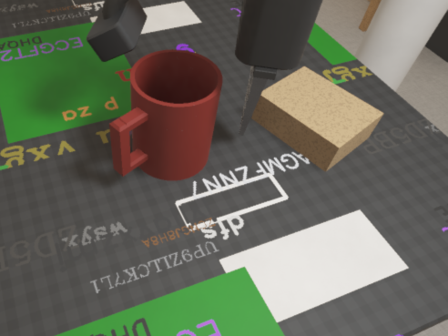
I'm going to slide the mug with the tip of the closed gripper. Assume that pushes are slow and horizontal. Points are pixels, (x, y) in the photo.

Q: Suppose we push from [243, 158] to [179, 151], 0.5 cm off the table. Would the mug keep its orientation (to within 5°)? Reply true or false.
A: true

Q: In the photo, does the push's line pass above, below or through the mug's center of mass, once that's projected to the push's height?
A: Through it

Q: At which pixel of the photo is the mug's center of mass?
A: [167, 125]

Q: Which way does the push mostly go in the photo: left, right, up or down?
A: left
